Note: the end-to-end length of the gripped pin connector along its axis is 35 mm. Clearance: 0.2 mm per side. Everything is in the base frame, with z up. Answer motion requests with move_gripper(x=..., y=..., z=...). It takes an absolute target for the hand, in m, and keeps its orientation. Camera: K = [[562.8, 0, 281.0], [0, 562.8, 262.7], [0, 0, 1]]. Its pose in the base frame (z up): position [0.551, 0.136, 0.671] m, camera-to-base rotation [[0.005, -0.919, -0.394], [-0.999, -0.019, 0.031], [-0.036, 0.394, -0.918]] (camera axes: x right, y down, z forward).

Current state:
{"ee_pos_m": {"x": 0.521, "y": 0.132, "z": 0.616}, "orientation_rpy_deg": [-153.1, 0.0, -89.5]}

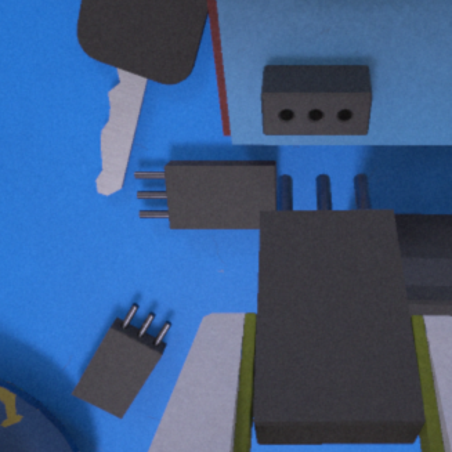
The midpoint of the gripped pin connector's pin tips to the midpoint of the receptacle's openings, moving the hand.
move_gripper(x=0.525, y=0.133, z=0.590)
